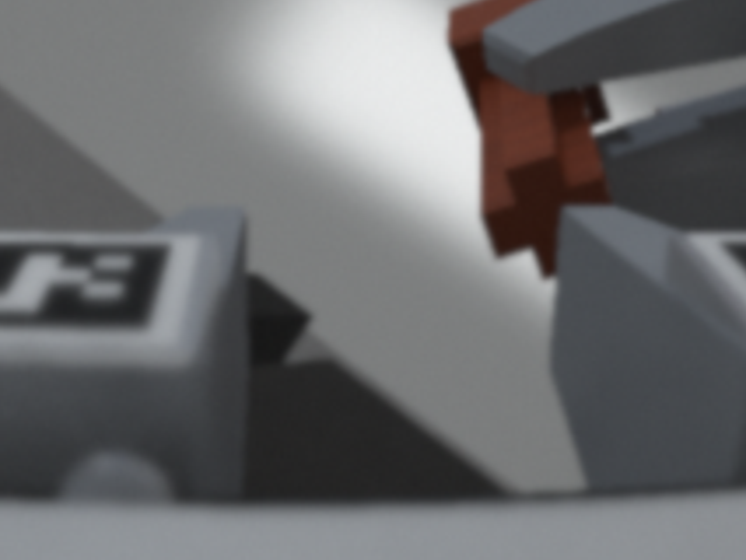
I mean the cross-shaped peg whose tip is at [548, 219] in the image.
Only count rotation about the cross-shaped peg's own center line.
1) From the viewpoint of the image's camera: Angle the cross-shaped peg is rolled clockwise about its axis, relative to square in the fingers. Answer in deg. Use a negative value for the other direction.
-12
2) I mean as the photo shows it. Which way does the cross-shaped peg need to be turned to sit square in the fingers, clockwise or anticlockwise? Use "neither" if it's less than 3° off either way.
Clockwise
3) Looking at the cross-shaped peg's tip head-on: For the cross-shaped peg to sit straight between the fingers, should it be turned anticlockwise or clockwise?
Clockwise
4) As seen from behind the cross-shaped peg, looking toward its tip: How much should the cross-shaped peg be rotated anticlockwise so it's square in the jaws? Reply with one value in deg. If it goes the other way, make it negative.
12
